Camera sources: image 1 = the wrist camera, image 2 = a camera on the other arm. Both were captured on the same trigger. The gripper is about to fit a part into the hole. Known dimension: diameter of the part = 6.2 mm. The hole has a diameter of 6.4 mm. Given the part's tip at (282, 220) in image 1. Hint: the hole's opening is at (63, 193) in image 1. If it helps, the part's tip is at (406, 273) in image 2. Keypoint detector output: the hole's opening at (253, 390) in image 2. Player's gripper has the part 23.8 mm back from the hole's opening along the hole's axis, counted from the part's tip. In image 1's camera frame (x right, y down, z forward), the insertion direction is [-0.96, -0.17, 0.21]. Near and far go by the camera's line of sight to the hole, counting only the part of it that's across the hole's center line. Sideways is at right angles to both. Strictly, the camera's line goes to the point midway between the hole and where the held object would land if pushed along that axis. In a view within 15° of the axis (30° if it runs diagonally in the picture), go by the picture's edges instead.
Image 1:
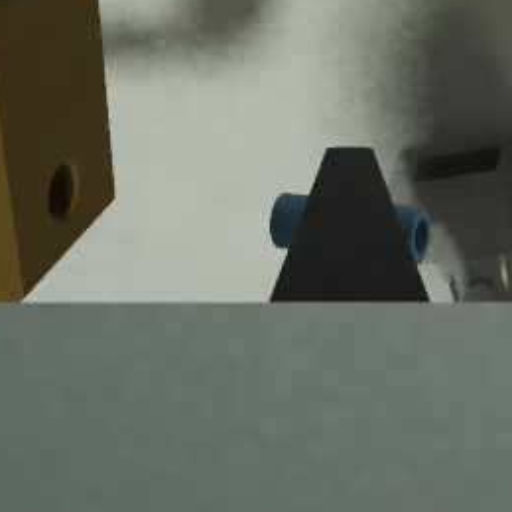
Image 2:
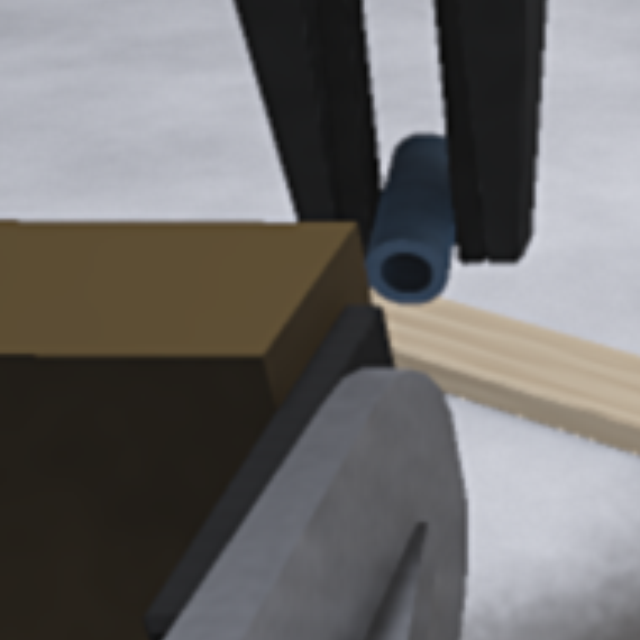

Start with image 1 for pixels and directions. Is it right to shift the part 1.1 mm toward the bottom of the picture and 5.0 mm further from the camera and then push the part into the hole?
No. That move goes the wrong way. Tilt the part's back end 3° toward the bottom of the picture and 11° further from the camera, pivoting on its tip. Move the part 1.1 mm toward the bottom of the picture and 5.0 mm nearer to the camera. Then push it straight in.
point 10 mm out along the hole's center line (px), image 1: (148, 207)
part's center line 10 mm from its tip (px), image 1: (366, 230)
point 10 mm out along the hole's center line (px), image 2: (310, 308)
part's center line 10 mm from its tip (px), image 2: (421, 202)
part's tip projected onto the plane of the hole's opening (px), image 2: (298, 454)
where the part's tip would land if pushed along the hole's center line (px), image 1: (84, 186)
